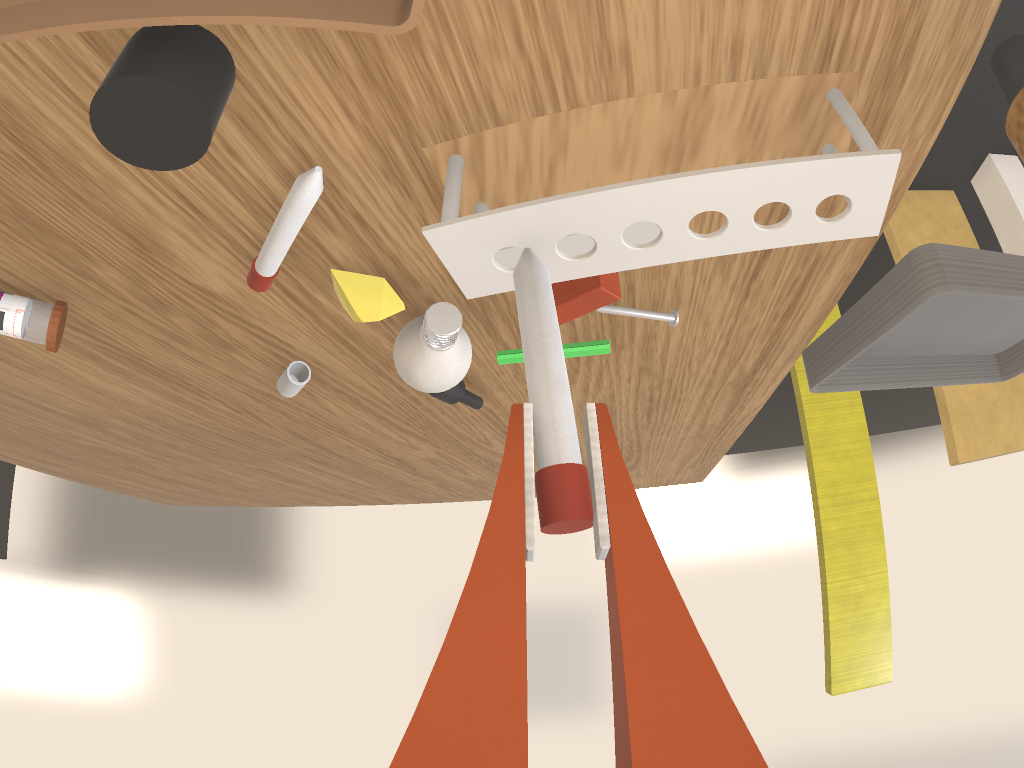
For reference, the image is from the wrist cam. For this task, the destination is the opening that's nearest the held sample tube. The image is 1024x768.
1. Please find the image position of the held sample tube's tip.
(527, 250)
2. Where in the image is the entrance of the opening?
(512, 260)
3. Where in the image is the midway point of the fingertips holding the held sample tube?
(558, 410)
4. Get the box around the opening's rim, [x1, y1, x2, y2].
[493, 247, 531, 272]
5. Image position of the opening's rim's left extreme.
(493, 260)
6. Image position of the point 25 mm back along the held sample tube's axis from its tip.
(538, 320)
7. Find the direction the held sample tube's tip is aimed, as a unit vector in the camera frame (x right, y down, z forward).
[-0.10, -0.86, 0.49]
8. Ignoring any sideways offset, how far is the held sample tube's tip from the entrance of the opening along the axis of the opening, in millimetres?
0.3 mm
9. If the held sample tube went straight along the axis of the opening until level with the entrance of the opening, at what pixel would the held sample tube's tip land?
(527, 249)
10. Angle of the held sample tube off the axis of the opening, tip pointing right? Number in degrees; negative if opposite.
-6
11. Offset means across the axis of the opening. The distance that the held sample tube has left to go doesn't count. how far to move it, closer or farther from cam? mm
farther, 4.6 mm
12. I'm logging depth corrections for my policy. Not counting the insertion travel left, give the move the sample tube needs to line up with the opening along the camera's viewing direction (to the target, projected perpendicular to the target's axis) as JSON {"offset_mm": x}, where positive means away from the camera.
{"offset_mm": 4.6}
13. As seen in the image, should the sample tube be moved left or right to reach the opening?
Left
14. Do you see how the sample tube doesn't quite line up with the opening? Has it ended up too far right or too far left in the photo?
It's ended up too far right.
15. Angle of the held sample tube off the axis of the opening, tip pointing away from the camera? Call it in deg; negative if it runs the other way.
3
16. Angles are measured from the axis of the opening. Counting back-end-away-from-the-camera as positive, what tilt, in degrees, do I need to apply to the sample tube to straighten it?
3 degrees
